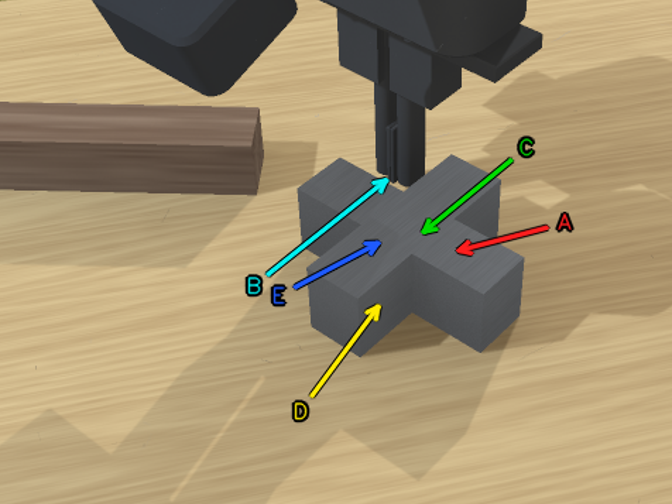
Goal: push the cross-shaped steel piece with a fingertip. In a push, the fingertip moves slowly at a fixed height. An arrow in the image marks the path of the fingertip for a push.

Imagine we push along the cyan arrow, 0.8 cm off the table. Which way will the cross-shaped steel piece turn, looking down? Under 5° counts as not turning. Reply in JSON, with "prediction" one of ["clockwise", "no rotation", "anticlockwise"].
{"prediction": "clockwise"}
